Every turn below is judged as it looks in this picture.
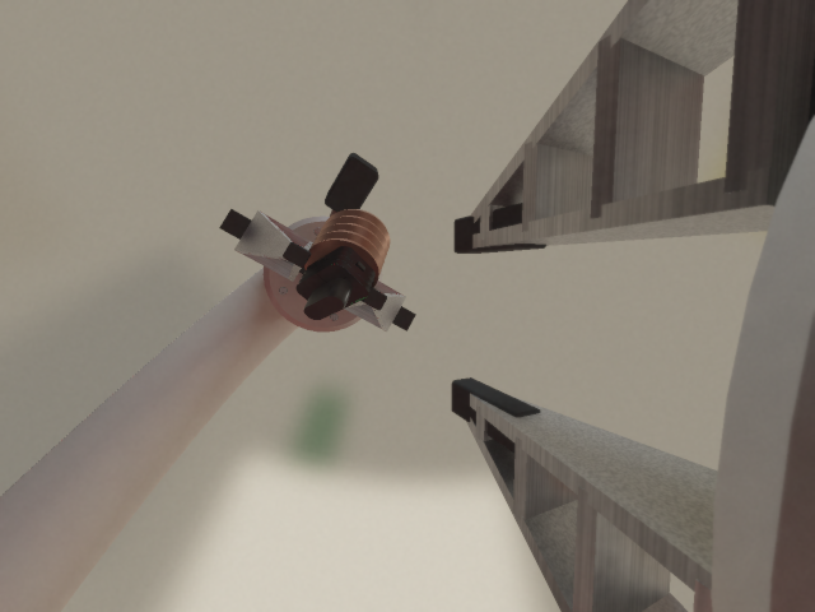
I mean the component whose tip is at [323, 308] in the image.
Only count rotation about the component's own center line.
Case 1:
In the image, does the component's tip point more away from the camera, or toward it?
toward

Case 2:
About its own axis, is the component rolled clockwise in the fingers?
yes

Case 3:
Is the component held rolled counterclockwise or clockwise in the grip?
clockwise
